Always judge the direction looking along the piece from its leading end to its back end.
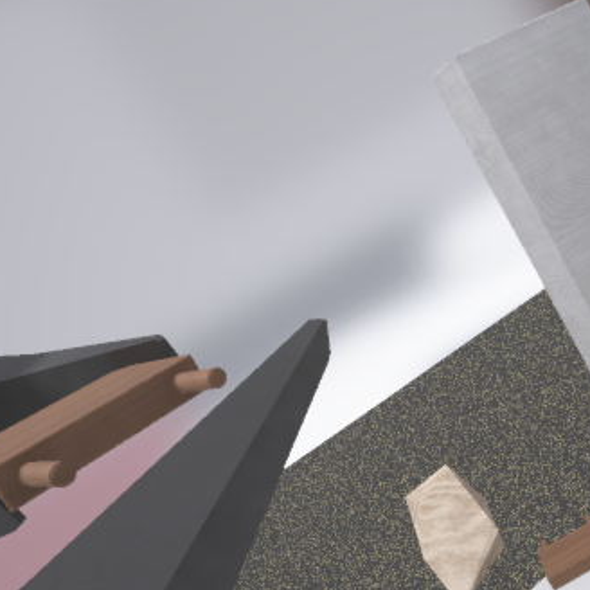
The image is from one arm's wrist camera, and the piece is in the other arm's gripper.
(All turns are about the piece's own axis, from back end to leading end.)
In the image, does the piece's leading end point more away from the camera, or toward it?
Toward

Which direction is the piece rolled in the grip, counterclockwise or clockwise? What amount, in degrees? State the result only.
10 deg clockwise
